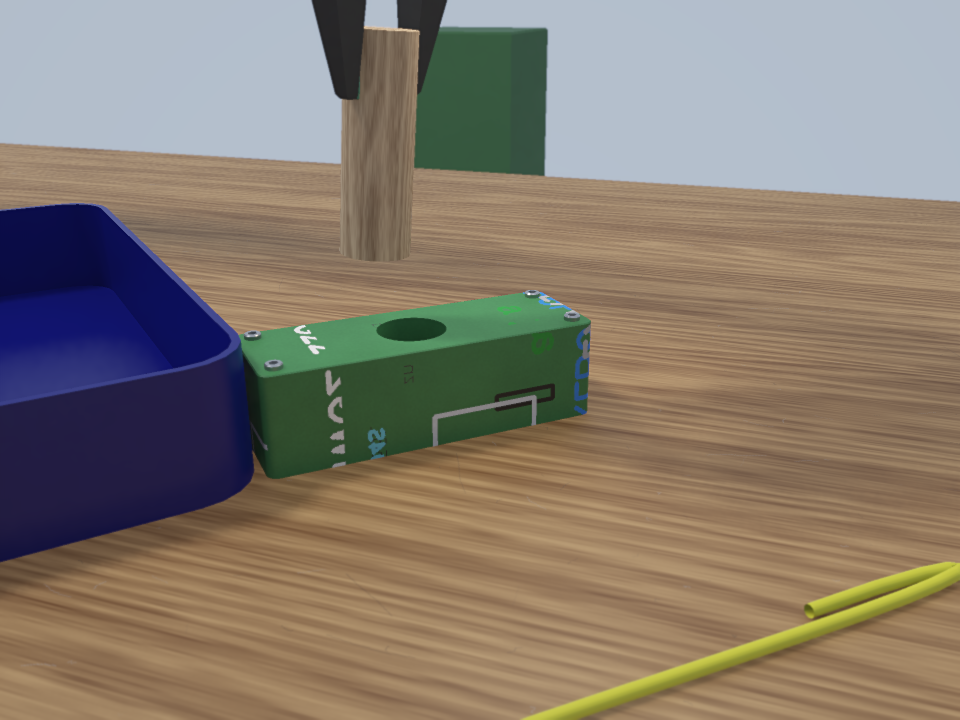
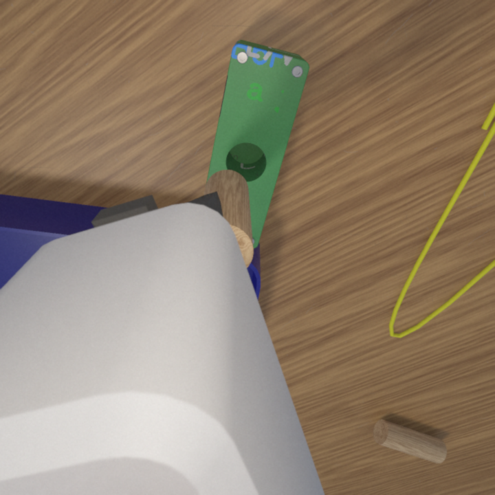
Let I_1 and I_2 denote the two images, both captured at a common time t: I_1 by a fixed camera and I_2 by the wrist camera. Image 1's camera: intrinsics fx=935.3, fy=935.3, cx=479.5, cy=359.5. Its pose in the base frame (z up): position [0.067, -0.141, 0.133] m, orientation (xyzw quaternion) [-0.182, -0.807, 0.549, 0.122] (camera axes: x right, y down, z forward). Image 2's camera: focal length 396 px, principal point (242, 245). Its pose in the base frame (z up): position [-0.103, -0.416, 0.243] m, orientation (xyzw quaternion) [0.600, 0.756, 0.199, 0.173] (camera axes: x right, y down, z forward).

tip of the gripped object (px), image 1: (375, 252)
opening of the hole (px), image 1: (411, 329)
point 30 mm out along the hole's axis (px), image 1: (408, 236)
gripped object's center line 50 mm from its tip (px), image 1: (379, 85)
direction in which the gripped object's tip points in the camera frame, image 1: [-0.07, 0.93, 0.36]
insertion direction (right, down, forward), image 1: [0.00, 0.93, 0.37]
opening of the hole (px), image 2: (246, 162)
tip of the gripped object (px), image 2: (226, 190)
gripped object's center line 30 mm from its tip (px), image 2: (225, 213)
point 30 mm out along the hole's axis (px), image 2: (245, 183)
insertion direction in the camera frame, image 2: [0.02, -0.51, 0.86]
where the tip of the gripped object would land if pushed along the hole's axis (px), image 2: (229, 173)
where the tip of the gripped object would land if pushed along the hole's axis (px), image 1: (378, 325)
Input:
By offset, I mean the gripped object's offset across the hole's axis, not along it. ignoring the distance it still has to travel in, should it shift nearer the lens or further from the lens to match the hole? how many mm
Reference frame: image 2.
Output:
nearer the lens, 7.4 mm
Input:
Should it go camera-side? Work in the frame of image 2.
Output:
Yes.
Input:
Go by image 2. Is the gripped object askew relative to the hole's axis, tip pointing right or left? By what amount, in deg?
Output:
left, 1.8 degrees
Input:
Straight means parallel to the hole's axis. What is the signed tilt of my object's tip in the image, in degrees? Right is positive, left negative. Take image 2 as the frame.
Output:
-1.8°
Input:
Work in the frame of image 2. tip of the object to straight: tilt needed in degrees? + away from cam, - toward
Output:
-3.6°
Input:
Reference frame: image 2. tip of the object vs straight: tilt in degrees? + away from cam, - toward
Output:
+3.6°
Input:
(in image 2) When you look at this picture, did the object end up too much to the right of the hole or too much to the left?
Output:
left
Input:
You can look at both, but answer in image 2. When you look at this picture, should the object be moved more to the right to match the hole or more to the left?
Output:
right
